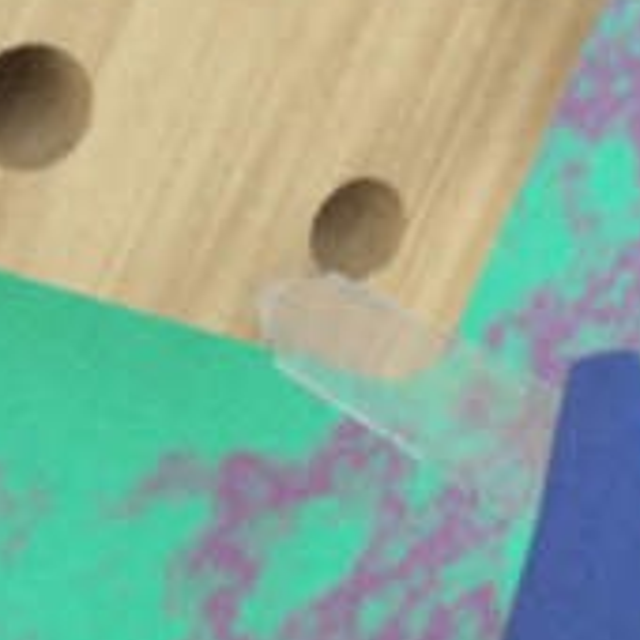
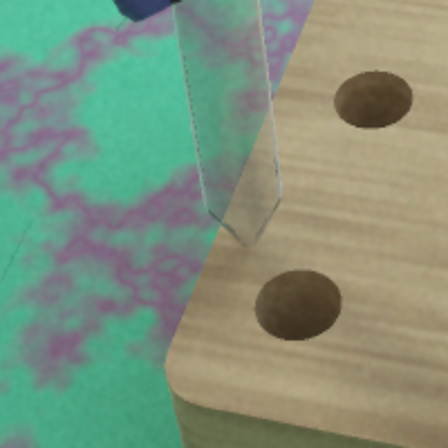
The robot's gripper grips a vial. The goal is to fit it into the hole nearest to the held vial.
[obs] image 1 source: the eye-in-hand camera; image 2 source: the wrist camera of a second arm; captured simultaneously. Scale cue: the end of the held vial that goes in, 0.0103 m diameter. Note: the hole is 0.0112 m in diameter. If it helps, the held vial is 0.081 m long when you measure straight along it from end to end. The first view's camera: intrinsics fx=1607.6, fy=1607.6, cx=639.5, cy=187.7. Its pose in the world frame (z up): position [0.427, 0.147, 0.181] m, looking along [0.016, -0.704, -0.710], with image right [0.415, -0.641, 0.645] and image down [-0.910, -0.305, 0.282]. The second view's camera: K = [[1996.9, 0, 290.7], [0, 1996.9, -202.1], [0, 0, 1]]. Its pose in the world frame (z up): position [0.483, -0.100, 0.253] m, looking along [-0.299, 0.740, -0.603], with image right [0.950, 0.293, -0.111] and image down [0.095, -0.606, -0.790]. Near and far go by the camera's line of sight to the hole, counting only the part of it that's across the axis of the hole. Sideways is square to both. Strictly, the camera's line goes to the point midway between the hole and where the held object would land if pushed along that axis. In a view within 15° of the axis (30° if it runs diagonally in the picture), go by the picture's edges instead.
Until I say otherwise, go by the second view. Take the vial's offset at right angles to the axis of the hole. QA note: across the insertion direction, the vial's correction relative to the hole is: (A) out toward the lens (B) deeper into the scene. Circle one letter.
A
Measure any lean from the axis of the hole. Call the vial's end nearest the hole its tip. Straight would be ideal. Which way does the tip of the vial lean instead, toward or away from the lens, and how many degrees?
Away from the lens, 1.7°
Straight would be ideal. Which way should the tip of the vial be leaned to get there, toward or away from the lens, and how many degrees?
Toward the lens, 1.7°
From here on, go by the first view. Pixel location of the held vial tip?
(265, 295)
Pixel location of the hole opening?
(358, 230)
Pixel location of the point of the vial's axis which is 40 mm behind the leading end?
(520, 445)
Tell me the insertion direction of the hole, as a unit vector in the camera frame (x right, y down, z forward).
[-0.65, -0.28, 0.71]
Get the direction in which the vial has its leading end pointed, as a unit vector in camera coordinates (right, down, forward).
[-0.67, -0.25, 0.70]
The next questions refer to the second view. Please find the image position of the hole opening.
(298, 304)
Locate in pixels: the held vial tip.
(249, 239)
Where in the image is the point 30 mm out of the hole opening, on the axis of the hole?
(270, 142)
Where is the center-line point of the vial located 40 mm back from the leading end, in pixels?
(218, 24)
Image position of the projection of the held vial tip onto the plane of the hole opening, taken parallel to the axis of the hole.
(250, 246)
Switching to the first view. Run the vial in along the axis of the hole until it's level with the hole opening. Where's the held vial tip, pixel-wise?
(259, 291)
